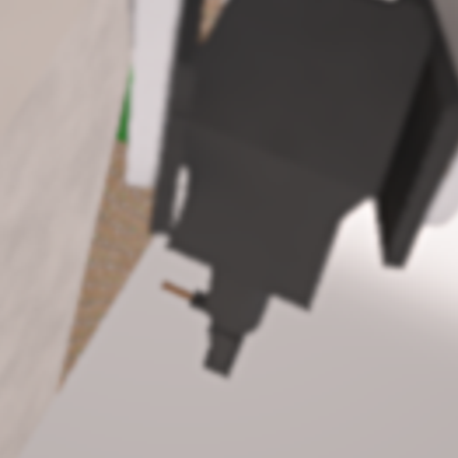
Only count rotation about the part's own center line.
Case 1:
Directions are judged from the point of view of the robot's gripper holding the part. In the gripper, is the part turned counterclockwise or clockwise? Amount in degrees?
Clockwise, 18°
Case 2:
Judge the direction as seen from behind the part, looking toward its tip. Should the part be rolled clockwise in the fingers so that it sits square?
No
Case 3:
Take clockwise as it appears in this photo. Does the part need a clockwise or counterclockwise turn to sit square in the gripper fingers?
Counterclockwise
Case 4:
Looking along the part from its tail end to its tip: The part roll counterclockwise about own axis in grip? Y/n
No
